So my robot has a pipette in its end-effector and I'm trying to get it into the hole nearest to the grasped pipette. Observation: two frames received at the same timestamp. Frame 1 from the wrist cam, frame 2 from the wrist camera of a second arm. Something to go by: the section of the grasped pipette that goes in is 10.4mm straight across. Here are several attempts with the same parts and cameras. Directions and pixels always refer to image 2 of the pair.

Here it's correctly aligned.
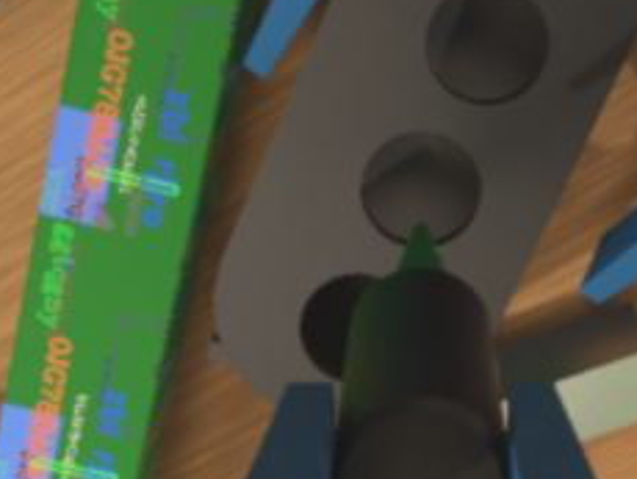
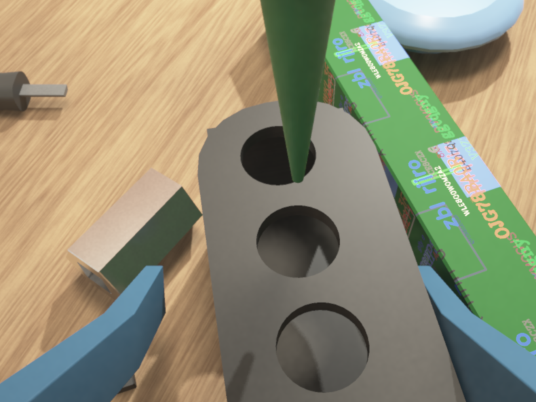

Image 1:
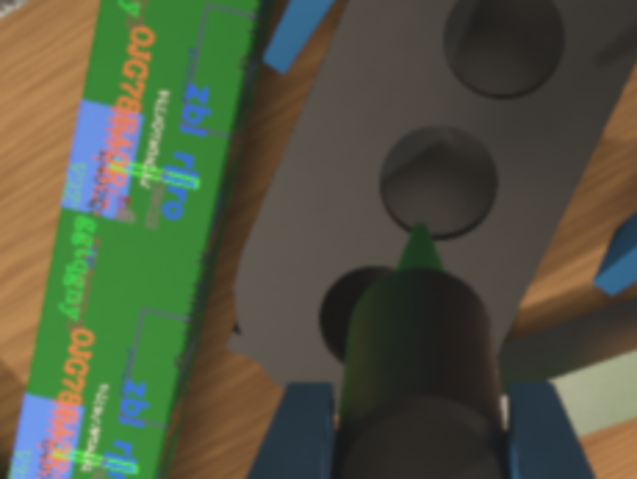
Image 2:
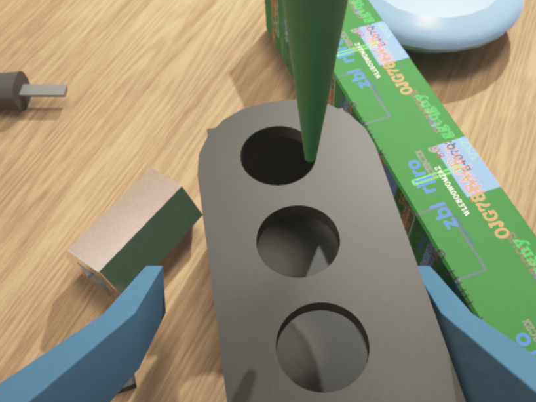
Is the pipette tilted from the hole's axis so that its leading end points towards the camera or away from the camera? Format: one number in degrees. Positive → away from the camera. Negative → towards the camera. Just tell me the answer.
0
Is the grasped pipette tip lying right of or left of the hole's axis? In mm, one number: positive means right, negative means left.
+2.2
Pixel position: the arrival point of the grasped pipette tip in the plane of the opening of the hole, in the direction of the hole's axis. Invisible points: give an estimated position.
(308, 233)
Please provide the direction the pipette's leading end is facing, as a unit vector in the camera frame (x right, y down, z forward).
[0.02, 0.53, 0.85]
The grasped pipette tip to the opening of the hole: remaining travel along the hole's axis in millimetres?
26.3 mm

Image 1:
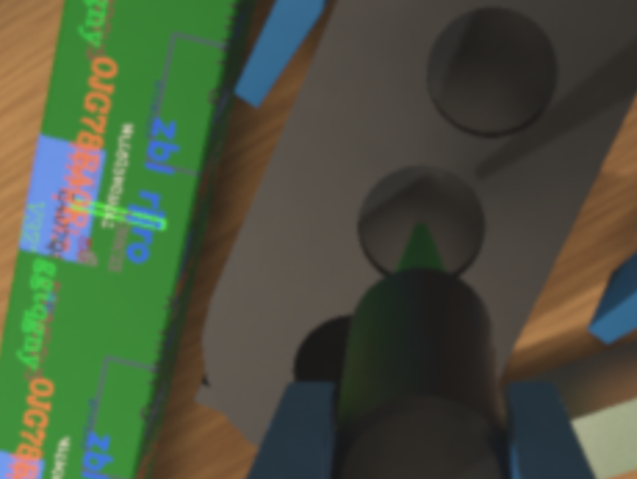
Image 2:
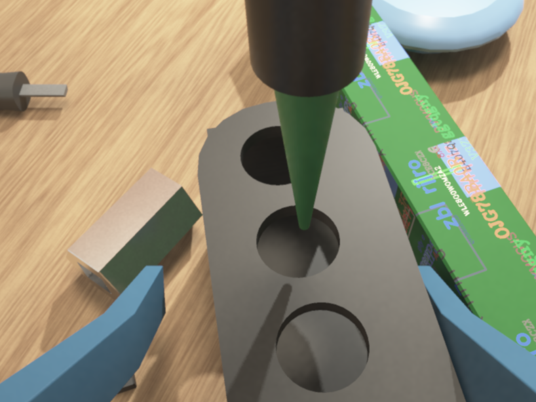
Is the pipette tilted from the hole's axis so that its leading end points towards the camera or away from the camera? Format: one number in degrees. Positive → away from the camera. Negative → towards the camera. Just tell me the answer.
0
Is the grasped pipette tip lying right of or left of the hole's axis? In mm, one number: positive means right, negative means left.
+1.3
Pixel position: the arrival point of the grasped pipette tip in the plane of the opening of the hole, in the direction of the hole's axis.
(304, 246)
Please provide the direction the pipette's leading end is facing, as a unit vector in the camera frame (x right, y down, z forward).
[0.02, 0.53, 0.85]
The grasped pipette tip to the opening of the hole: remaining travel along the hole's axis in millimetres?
8.6 mm
